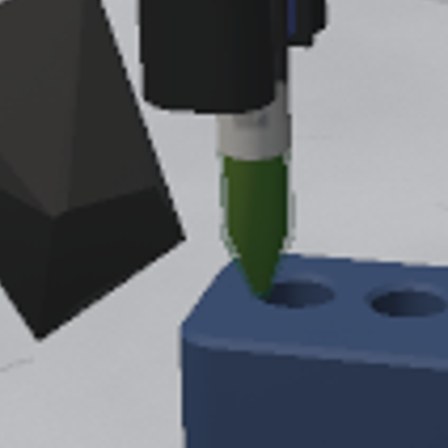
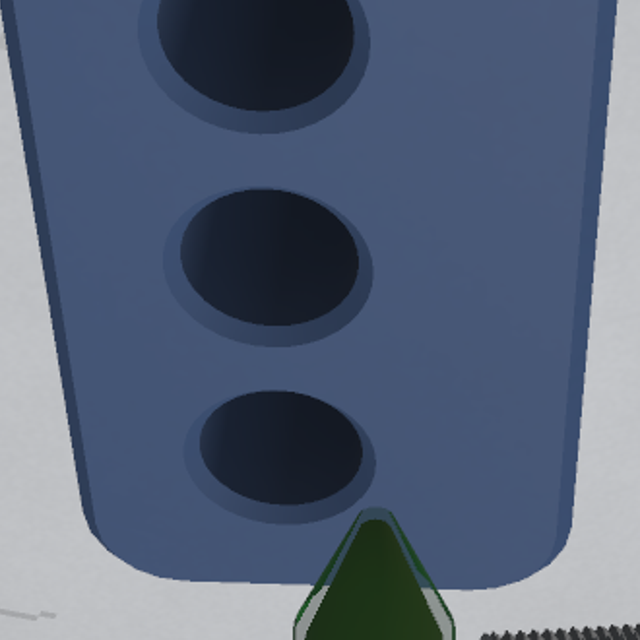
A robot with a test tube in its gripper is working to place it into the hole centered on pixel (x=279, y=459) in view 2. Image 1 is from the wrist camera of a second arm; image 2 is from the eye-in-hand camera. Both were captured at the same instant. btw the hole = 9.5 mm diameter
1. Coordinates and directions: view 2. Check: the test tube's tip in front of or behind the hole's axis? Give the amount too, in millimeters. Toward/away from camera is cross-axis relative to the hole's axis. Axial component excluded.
2.8 mm behind
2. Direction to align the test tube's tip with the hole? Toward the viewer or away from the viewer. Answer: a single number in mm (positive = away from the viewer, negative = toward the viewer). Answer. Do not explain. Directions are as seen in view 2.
-2.8
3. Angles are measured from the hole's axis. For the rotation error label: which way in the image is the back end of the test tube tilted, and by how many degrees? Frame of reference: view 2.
Right, 2.5°
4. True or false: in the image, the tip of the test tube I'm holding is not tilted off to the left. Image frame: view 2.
False
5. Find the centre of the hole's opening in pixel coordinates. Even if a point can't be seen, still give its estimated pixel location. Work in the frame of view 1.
[297, 289]
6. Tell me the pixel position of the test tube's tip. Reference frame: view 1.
[260, 295]
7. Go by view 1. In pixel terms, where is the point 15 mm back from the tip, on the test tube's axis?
[256, 184]
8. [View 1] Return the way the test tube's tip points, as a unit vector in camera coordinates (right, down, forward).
[0.03, 0.91, 0.41]
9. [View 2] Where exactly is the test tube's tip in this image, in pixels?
[375, 519]
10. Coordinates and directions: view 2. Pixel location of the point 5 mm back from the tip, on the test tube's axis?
[374, 587]
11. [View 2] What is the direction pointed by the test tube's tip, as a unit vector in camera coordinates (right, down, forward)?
[0.00, -0.61, 0.79]
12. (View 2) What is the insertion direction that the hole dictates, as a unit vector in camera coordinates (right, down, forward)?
[0.04, -0.61, 0.79]
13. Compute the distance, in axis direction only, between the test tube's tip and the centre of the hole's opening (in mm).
1.4
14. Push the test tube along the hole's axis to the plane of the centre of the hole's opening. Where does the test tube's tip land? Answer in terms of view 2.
[376, 501]
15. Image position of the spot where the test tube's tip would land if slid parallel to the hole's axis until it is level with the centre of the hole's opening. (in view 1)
[260, 305]
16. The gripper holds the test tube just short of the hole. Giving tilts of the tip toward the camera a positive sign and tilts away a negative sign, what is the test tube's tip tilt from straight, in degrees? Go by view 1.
-2.3°
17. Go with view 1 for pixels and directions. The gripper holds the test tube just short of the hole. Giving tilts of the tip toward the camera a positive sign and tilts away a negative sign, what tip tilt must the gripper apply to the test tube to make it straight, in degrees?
+2.3°
